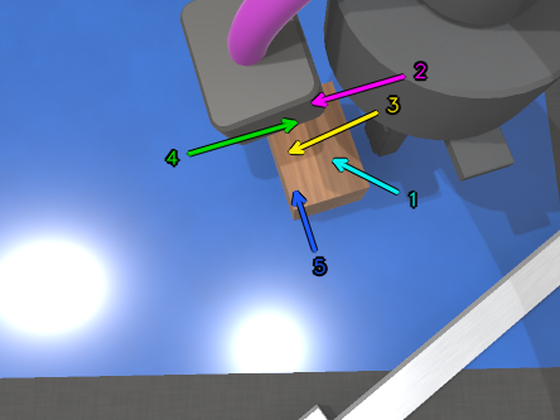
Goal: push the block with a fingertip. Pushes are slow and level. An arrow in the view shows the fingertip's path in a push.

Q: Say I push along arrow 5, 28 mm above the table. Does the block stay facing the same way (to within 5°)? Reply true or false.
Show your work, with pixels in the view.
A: The push goes from [314, 250] to [296, 193].
In the view, it goes mostly up.
The center of mass is at [312, 152]. Projected to the push's height, it's at [313, 146].
The push's line passes left of the center of mass.
Pushing up, left of the center of mass, turns it clockwise.
Answer: false
